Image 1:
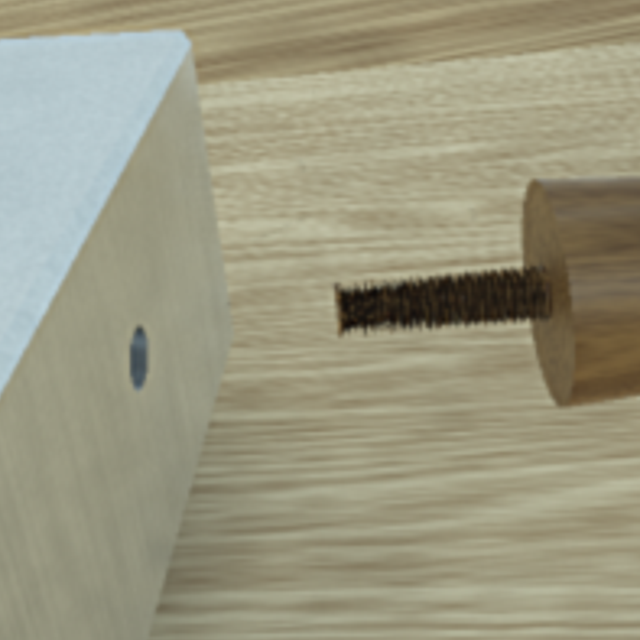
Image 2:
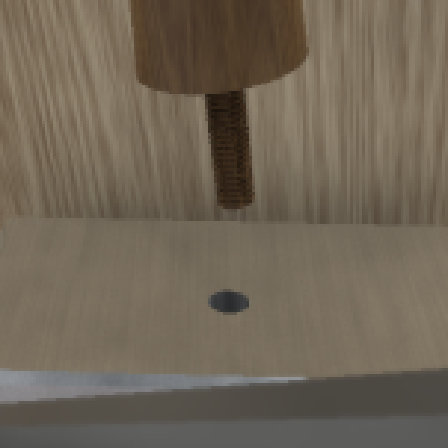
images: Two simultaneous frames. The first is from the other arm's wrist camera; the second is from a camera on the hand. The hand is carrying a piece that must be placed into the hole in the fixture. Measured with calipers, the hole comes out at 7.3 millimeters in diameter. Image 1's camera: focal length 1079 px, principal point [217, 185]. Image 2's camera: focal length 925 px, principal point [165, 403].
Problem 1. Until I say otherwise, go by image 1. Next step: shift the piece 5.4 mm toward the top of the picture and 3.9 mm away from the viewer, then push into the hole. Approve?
No. That move goes the wrong way. Tilt the piece's tail end 6 degrees toward the bottom of the picture and 7 degrees toward the viewer, pivoting on its tip. Move the piece 5.4 mm toward the bottom of the picture and 3.9 mm away from the viewer. Then slide it straight in.
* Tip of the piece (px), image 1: [336, 310]
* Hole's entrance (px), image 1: [139, 358]
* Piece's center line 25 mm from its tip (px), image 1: [577, 289]
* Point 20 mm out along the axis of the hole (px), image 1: [314, 361]
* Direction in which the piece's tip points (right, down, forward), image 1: [-0.99, 0.10, 0.10]
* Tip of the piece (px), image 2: [236, 201]
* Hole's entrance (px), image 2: [228, 302]
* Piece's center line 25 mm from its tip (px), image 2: [218, 36]
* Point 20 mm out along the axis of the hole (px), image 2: [235, 197]
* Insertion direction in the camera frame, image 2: [-0.01, 0.77, 0.64]
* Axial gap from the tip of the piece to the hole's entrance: 22.8 mm
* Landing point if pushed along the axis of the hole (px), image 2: [228, 324]
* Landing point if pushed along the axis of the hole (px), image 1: [129, 309]
